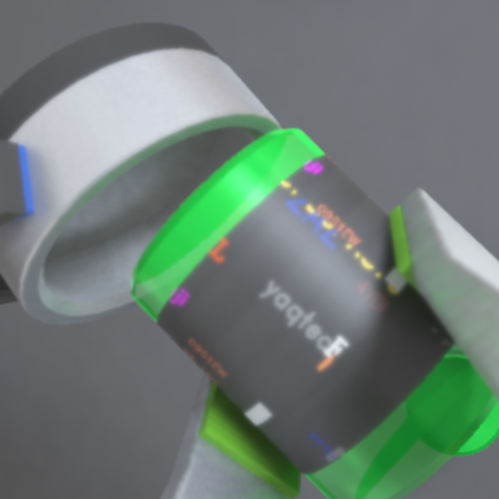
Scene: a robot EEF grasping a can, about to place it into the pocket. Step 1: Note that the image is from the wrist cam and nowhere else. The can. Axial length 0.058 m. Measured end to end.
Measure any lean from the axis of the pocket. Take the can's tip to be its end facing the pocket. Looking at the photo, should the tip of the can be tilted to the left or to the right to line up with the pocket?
To the right.
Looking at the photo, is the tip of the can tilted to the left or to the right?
To the left.
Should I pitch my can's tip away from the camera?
Yes.
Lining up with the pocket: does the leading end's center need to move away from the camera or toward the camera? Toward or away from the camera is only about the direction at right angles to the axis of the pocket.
away
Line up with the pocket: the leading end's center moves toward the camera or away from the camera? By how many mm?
5 mm away
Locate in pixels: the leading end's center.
(211, 208)
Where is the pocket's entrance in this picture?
(165, 227)
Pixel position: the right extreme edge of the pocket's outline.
(264, 152)
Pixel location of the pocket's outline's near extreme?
(122, 181)
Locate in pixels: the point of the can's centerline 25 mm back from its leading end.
(305, 302)
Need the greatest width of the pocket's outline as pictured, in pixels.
256
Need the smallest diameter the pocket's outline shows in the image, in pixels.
106
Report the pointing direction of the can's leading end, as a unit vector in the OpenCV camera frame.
[-0.71, -0.70, 0.07]
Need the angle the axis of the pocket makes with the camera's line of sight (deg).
66
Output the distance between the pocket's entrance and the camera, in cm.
13.6 cm
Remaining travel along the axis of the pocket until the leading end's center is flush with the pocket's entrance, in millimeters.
5 mm
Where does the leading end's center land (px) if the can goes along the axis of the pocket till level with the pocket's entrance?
(197, 190)
